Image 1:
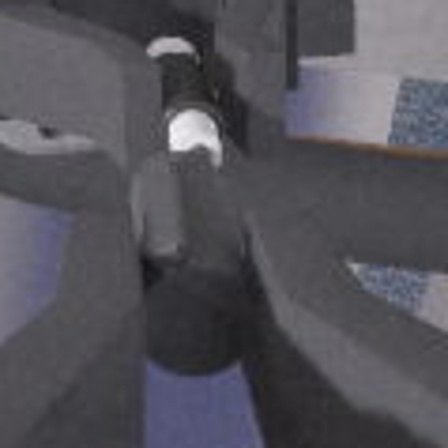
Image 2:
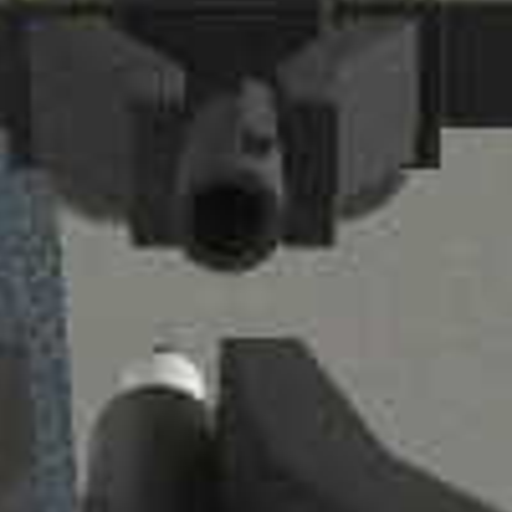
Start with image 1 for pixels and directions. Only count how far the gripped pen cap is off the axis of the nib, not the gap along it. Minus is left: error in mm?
-4 mm
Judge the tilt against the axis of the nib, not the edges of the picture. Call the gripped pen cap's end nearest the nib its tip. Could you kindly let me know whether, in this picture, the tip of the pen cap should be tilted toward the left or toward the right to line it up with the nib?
The tip should be tilted toward the left.
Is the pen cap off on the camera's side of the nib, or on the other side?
the camera's side
